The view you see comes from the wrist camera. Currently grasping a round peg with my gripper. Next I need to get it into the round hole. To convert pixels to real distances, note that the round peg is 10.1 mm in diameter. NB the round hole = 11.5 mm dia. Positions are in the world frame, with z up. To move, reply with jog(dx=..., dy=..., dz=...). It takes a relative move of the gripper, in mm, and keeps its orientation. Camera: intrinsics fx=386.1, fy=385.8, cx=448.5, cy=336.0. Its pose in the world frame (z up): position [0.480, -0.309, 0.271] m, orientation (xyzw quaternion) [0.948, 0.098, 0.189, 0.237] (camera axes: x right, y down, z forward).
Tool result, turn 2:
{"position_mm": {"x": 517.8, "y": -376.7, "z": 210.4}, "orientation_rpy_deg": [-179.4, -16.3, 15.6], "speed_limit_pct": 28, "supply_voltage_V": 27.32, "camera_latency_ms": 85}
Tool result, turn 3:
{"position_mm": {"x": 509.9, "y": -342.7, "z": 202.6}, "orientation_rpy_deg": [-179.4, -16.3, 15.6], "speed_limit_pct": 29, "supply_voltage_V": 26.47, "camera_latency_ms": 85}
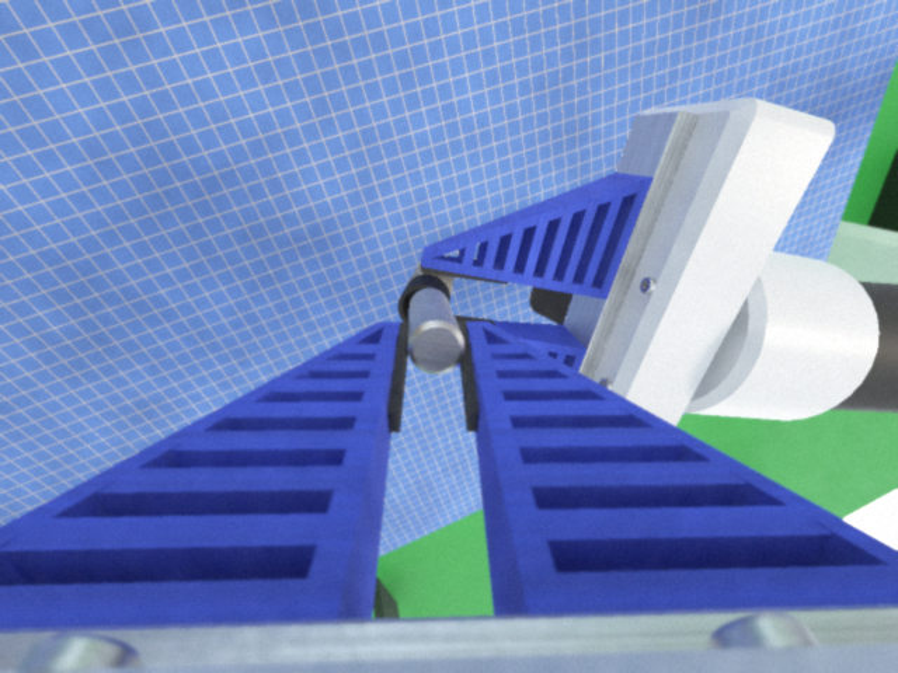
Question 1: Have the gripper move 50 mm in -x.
jog(dx=-50.0, dy=0.0, dz=0.0)
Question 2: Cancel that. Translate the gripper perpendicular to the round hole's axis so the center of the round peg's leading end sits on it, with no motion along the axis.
jog(dx=-1.6, dy=-4.1, dz=-0.7)
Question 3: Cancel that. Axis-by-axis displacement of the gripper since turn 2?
{"x": -7.9, "y": 34.0, "z": -7.8}
